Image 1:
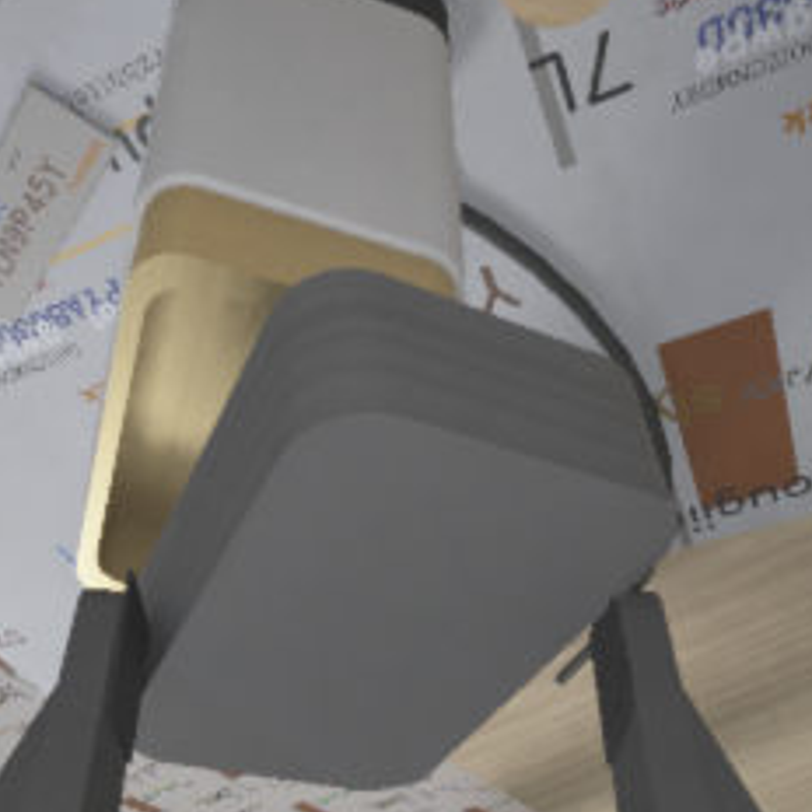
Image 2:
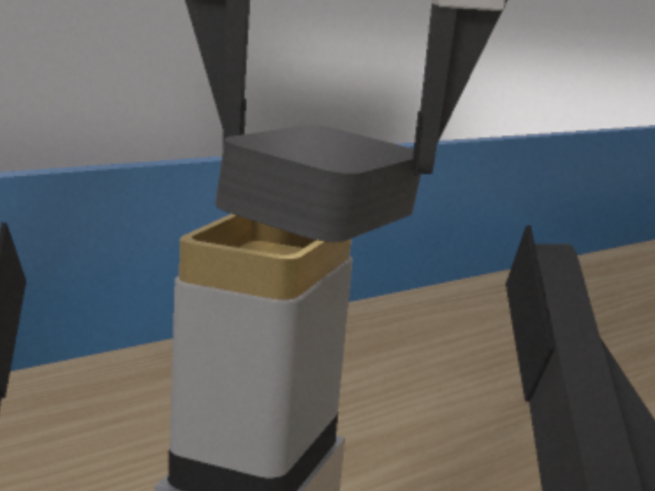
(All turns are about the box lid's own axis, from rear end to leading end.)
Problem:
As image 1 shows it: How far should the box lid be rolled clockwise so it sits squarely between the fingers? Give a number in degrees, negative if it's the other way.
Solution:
-26
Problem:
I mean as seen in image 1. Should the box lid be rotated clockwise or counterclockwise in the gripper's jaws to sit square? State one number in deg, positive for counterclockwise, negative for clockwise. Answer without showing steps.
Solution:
26
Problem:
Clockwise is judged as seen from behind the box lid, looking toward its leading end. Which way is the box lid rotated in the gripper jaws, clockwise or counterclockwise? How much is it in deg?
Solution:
26 degrees clockwise
